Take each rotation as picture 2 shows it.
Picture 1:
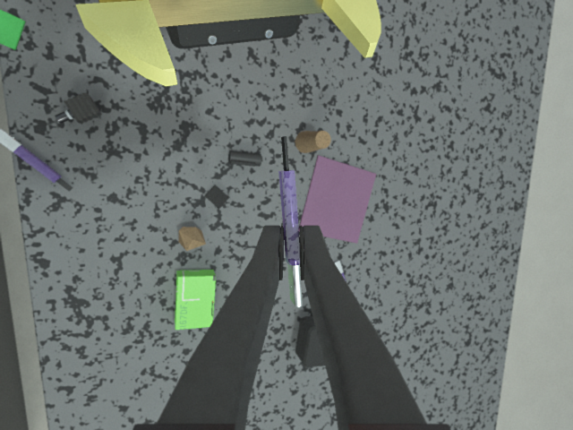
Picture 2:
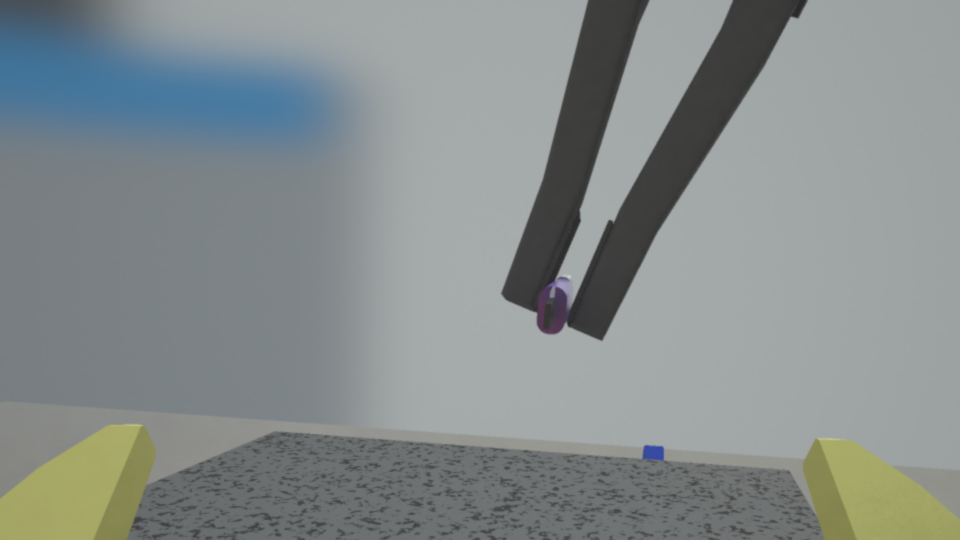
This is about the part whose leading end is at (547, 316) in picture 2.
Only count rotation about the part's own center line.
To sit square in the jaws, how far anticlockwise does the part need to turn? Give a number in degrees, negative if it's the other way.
-16
